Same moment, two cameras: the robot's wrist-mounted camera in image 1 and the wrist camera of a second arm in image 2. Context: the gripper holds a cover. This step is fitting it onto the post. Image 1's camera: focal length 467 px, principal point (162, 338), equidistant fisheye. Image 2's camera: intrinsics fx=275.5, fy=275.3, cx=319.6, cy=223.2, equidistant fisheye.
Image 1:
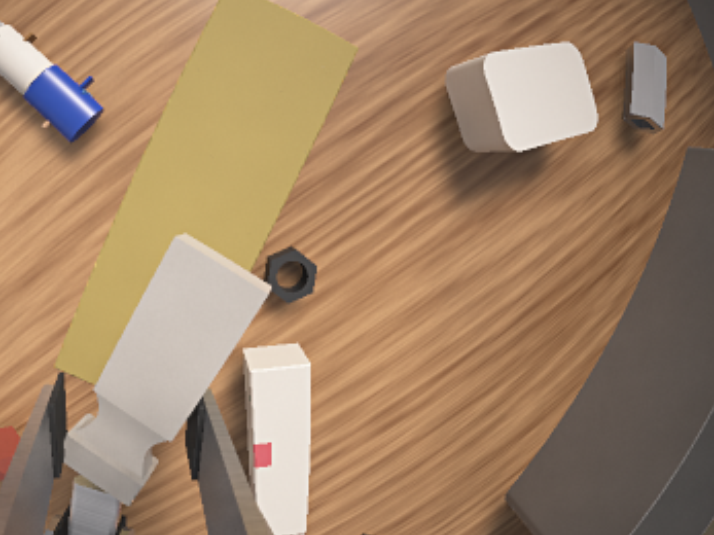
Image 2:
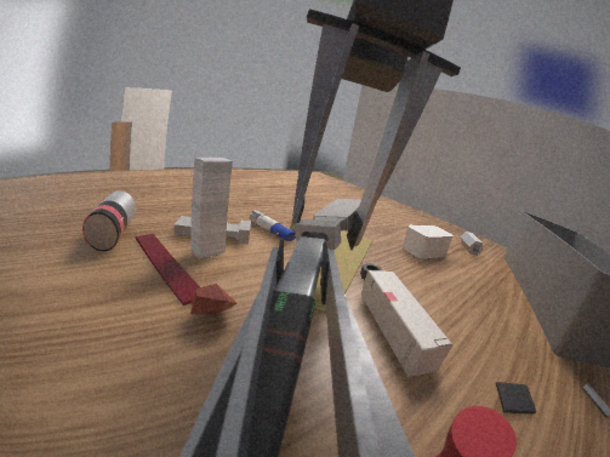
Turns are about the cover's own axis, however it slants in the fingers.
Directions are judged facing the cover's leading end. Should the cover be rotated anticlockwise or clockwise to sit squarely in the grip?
clockwise
